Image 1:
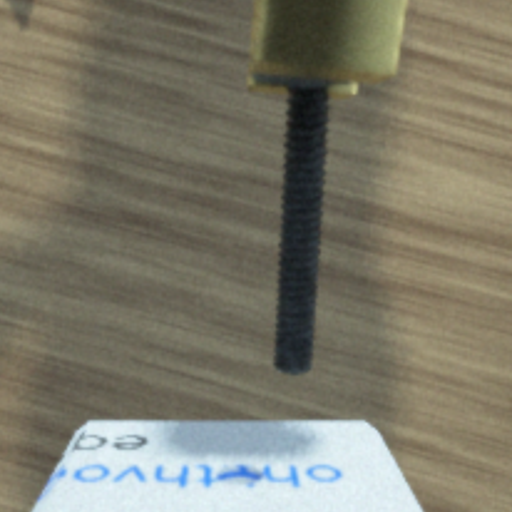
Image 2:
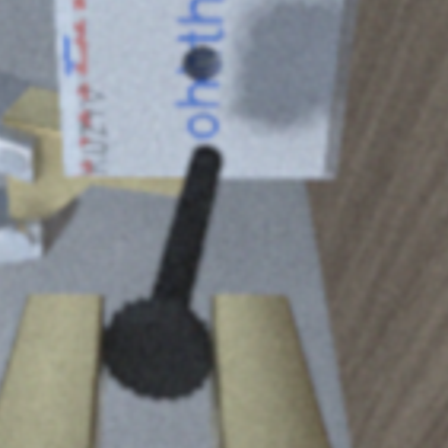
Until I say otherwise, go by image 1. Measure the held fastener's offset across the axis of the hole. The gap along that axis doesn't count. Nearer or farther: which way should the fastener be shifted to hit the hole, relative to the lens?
Nearer
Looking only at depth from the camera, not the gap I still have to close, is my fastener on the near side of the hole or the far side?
It's on the far side.
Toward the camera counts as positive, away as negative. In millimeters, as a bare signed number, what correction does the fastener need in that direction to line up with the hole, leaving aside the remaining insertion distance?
0.6
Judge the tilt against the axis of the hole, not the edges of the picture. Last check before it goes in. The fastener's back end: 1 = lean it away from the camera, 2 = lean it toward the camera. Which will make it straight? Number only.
1
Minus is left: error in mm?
5.3 mm
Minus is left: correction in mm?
-5.3 mm
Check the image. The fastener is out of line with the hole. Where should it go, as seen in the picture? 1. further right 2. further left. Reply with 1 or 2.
2
